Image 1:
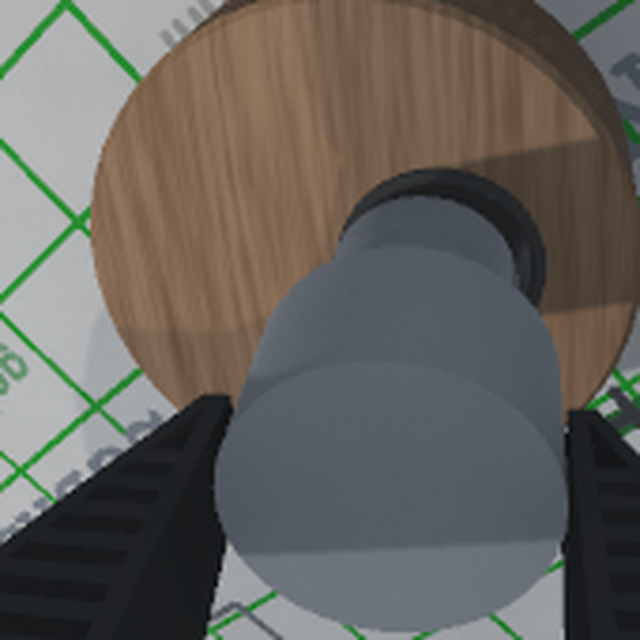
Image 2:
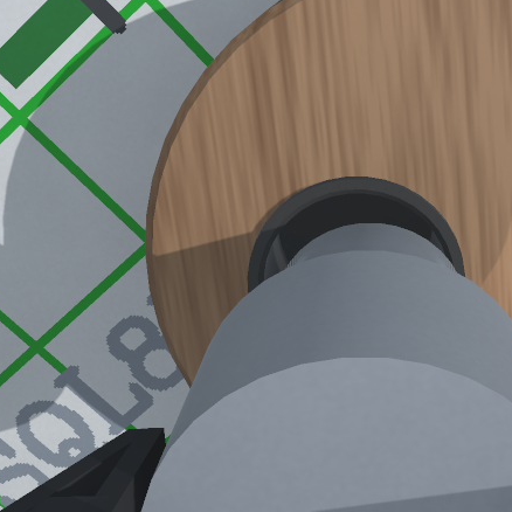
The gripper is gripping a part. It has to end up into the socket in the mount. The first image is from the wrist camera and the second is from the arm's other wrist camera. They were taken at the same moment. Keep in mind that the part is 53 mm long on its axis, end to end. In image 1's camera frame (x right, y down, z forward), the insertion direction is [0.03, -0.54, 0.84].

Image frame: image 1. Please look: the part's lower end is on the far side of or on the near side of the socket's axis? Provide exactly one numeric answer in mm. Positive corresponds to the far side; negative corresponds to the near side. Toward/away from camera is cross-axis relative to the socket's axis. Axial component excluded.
-1.4
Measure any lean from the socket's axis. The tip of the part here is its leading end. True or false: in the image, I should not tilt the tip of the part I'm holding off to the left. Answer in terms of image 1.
True
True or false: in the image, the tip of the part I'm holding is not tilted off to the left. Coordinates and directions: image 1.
False
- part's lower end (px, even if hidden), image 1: [424, 277]
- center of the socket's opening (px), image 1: [440, 269]
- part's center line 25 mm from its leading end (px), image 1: [409, 370]
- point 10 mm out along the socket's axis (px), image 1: [434, 301]
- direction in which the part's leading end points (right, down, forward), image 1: [0.00, -0.54, 0.84]
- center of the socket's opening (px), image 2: [356, 284]
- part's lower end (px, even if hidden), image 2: [370, 311]
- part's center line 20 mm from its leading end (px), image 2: [369, 377]
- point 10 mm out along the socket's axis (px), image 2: [357, 311]
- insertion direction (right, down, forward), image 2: [-0.04, -0.32, 0.95]
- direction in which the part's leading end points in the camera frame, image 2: [-0.01, -0.32, 0.95]
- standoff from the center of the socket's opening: 6.1 mm
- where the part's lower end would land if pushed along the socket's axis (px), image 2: [369, 294]
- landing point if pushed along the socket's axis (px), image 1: [428, 258]
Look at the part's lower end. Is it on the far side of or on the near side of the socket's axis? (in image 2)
far side
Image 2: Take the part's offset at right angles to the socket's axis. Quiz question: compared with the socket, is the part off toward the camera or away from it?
Away from it
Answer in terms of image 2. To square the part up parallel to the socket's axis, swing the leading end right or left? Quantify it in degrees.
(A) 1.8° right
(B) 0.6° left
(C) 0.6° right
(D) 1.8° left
D
